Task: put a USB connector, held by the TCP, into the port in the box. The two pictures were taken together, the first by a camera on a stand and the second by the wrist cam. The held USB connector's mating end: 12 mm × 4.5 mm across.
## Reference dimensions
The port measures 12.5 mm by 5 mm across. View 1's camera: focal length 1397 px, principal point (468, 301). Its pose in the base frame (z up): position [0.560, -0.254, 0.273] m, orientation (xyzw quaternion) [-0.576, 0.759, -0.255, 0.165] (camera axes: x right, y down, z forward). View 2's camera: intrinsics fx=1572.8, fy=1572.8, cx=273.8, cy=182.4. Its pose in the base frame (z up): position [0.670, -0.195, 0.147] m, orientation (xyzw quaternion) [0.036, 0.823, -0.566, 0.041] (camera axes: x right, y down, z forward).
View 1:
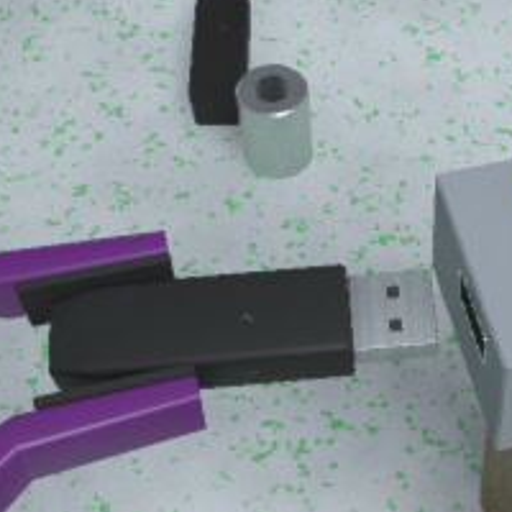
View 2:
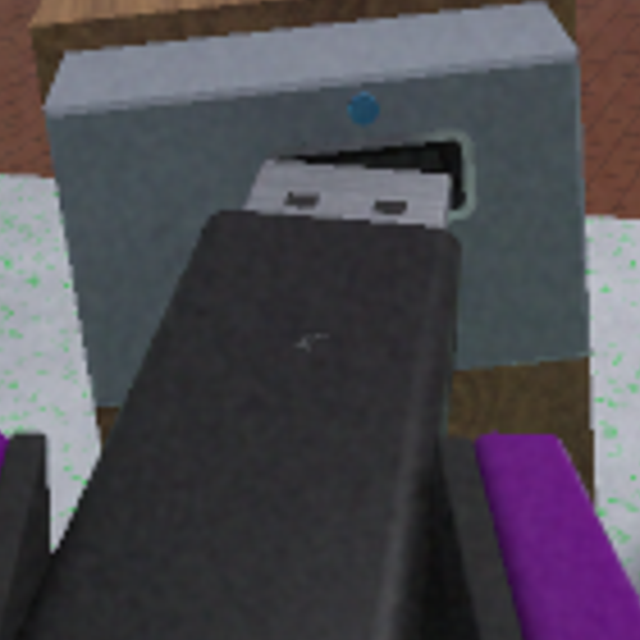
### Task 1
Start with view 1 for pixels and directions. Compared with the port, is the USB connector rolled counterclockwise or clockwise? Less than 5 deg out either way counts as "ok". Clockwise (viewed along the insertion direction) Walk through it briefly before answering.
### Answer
Across its leading end, its midline runs from (430, 275) to (438, 350)
Matched to the port, that would run from (430, 278) to (438, 347)
So it's rolled about 7° clockwise
=> Clockwise

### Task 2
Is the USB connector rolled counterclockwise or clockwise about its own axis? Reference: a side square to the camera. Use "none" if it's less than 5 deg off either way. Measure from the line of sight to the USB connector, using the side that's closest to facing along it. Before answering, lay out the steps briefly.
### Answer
Across its leading end, its midline runs from (430, 275) to (438, 350)
Square to the camera, that would run from (431, 270) to (438, 354)
So it's rolled about 27° counterclockwise
=> Counterclockwise

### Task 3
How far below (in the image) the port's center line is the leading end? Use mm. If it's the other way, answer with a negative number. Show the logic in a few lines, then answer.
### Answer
Leading end at (434, 312), port at (472, 316)
Gap along the axis ≈ 5.2 mm
Pushed straight in, it lands at (470, 304)
Its miss has a component of 11.8 px up in the image
Scale that way ≈ 6.97 px/mm
Offset = 11.8 / 6.97 = 1.7 mm
=> -1.7

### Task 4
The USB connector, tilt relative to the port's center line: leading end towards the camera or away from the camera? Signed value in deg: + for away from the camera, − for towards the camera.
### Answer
-8
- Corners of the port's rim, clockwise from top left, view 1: (460, 271), (485, 341), (483, 361), (459, 292)
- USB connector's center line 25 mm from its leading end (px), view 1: (258, 327)
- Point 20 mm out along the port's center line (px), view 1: (336, 345)
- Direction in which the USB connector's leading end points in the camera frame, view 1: [0.99, -0.09, 0.06]
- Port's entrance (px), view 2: (370, 183)
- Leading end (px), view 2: (354, 198)
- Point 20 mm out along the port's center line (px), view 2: (395, 313)
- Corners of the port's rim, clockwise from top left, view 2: (273, 158), (461, 138), (466, 208), (281, 228)
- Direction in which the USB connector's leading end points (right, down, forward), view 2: [0.16, -0.41, 0.90]
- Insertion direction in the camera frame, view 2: [-0.01, -0.36, 0.93]
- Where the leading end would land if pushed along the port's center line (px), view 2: (350, 169)

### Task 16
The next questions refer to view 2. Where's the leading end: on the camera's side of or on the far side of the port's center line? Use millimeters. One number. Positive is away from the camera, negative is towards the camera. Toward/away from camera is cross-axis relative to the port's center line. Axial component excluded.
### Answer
-1.3

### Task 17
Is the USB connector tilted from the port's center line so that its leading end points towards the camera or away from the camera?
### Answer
Towards

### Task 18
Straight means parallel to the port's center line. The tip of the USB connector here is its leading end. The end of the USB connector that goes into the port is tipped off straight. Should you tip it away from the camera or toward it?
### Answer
away
